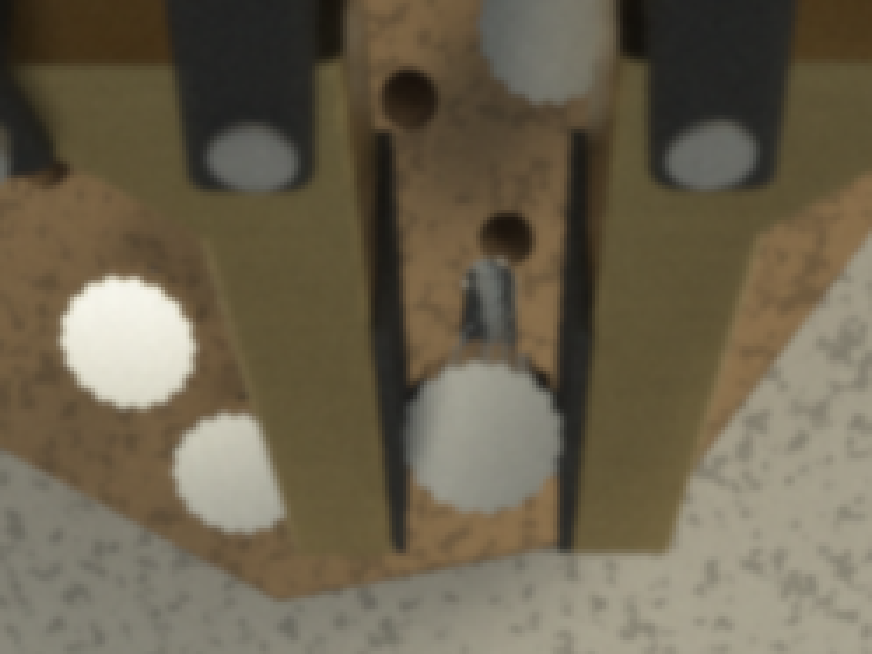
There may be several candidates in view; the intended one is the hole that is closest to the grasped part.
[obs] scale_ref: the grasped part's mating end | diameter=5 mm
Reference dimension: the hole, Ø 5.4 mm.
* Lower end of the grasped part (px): (491, 284)
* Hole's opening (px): (506, 239)
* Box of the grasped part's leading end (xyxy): [464, 257, 518, 311]
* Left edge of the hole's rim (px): (478, 238)
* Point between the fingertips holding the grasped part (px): (482, 464)
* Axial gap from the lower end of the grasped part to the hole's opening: 12.1 mm
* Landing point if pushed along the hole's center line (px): (493, 240)
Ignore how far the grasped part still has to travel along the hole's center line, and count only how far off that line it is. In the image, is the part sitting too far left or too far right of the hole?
Left
